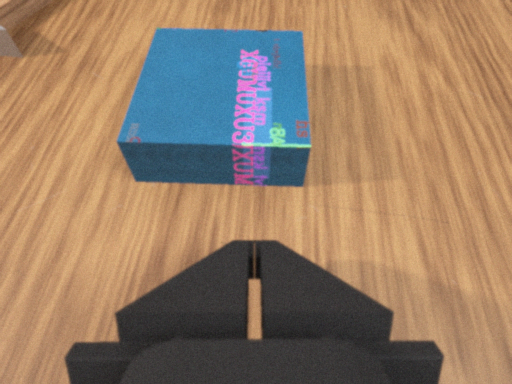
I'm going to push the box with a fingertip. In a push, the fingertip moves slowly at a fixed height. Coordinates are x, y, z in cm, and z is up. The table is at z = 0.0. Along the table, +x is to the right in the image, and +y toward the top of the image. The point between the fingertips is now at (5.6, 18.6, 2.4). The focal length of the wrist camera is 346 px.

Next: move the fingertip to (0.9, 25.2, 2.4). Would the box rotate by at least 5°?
Yes.
